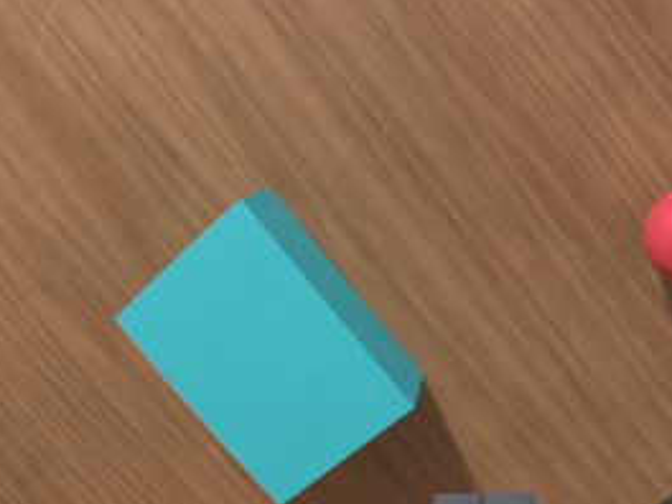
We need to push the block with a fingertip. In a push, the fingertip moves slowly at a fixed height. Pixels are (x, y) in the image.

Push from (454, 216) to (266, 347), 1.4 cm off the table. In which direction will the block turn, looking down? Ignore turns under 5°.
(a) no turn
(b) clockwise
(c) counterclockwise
a
